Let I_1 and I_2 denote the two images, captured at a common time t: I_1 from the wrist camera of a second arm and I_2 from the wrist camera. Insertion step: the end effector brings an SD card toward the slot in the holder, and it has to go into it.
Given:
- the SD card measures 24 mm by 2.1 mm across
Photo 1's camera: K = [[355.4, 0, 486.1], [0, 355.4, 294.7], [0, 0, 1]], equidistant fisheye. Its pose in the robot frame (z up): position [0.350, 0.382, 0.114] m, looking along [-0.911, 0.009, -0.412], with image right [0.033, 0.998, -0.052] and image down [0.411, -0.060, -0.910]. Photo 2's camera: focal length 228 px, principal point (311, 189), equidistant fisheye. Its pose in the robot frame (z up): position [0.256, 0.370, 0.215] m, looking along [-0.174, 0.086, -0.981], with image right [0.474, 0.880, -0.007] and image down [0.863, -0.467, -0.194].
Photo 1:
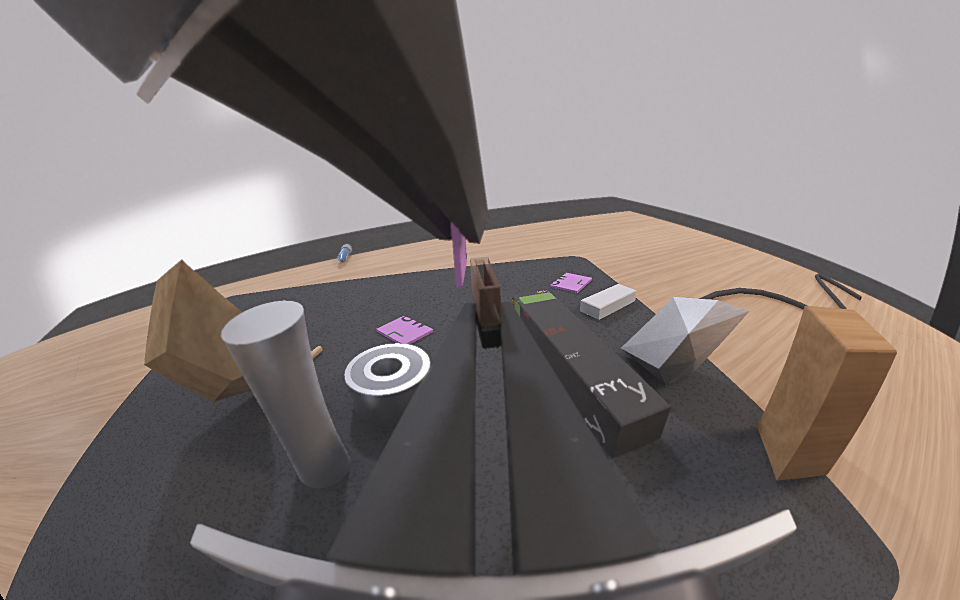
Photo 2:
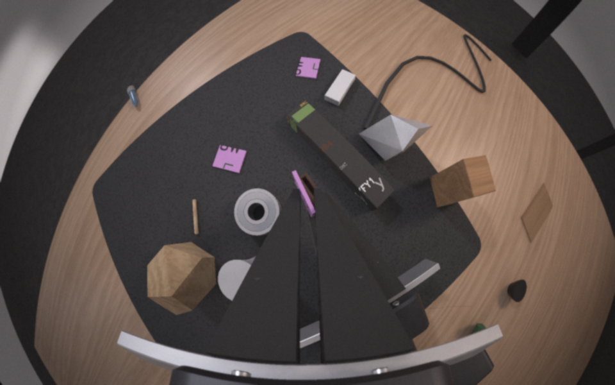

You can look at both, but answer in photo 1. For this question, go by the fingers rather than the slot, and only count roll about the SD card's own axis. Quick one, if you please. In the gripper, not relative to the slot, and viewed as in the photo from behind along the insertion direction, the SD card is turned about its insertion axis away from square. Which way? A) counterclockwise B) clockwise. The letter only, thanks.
A

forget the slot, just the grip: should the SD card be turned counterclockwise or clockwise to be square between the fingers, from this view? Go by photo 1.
clockwise

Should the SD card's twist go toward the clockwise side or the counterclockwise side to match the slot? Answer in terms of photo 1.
counterclockwise

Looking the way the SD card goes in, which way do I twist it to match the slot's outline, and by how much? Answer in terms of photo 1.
Counterclockwise, 9°

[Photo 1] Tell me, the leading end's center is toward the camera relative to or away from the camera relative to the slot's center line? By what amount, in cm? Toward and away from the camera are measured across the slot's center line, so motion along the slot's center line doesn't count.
0.08 cm toward

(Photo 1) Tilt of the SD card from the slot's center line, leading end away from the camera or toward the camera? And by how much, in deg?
0°
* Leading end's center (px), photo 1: (462, 272)
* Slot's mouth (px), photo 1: (483, 271)
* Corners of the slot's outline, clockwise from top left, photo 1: (475, 259), (483, 258), (493, 285), (484, 285)
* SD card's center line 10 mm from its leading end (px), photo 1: (460, 245)
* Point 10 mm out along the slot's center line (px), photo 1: (482, 243)
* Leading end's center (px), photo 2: (304, 199)
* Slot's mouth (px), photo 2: (314, 193)
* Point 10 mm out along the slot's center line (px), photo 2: (314, 190)
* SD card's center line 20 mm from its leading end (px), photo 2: (304, 195)
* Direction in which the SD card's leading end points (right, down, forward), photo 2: [-0.02, 0.17, 0.99]
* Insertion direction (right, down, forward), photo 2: [-0.02, 0.17, 0.98]
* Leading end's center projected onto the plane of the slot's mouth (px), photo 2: (304, 199)
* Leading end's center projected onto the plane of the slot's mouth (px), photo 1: (462, 273)
